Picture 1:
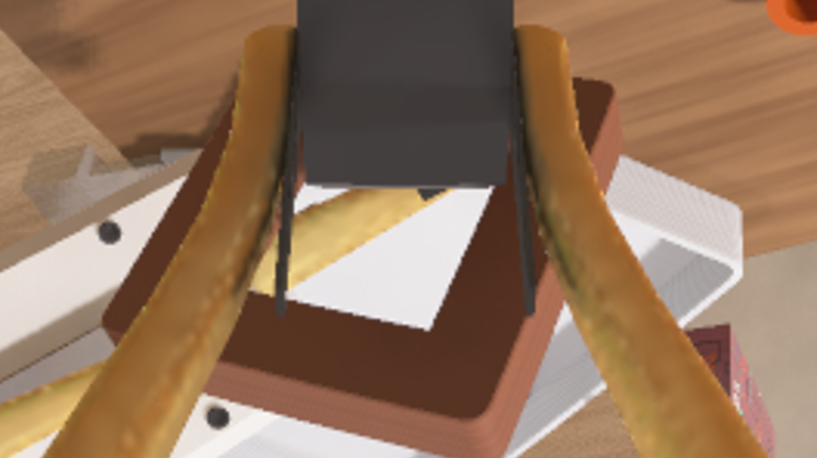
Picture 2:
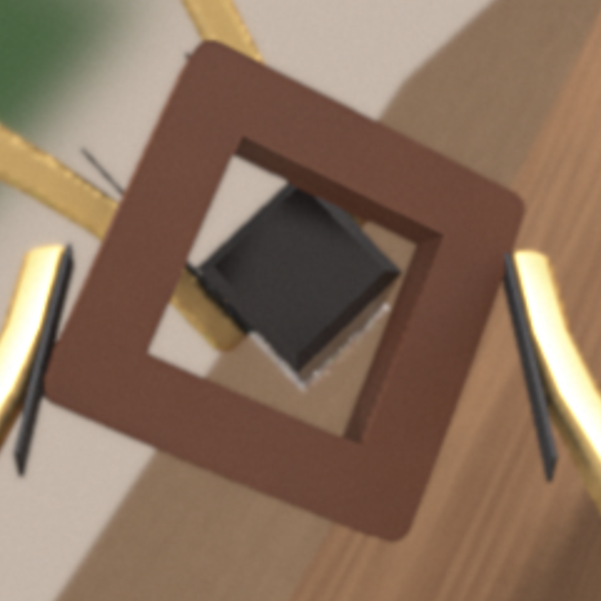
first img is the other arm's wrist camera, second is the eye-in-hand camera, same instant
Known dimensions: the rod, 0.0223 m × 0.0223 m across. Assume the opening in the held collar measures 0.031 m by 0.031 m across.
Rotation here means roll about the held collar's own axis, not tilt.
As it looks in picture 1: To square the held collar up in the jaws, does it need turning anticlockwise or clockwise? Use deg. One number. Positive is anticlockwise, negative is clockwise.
-22

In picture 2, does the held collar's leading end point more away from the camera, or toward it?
away

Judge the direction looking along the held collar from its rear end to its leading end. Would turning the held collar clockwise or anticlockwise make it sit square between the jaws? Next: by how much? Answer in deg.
anticlockwise, 22 deg

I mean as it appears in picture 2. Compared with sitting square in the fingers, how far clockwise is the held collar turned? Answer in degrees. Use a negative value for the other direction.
22

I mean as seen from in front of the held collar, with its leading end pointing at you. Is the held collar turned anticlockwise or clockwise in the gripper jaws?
anticlockwise
